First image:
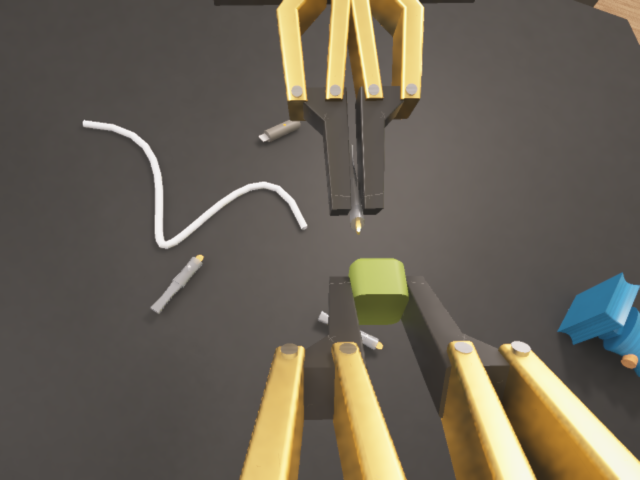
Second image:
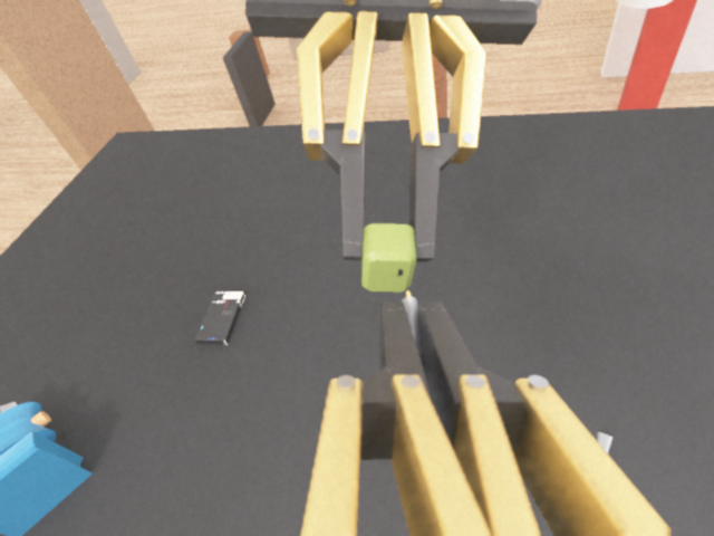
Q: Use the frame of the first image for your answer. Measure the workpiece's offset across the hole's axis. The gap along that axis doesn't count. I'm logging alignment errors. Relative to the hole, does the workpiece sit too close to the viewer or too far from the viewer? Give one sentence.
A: It sits too close to the viewer.
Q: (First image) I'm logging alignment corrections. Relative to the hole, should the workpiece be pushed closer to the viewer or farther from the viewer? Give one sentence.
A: It should be pushed farther from the viewer.
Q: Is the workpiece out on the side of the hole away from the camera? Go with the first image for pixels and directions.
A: No
